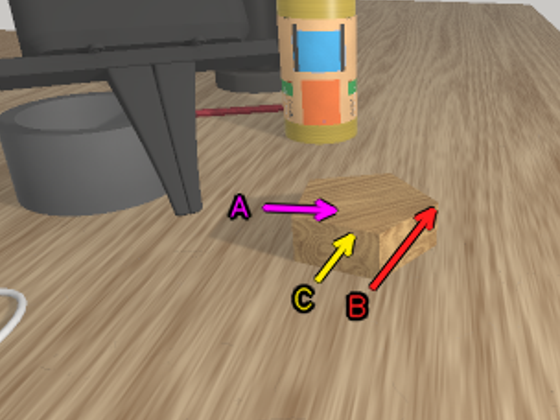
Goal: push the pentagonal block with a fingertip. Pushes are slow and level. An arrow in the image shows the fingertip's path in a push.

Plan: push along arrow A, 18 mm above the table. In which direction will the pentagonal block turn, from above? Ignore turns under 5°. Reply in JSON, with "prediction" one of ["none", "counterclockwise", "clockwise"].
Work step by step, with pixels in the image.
The push goes from (265, 207) to (333, 210).
In the image, it goes mostly right.
The center of mass is at (362, 220). Projected to the push's height, it's at (362, 212).
The push's line passes through the center of mass.
Pushing right, through the center of mass, slides it with almost no turn.
Answer: {"prediction": "none"}
